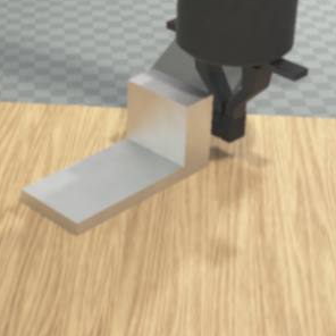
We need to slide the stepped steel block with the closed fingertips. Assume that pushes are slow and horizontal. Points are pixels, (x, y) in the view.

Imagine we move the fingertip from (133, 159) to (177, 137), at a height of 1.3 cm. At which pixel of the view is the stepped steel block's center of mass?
(142, 147)

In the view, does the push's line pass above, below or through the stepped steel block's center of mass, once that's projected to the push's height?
Through it

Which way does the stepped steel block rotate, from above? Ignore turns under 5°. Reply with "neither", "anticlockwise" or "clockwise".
neither
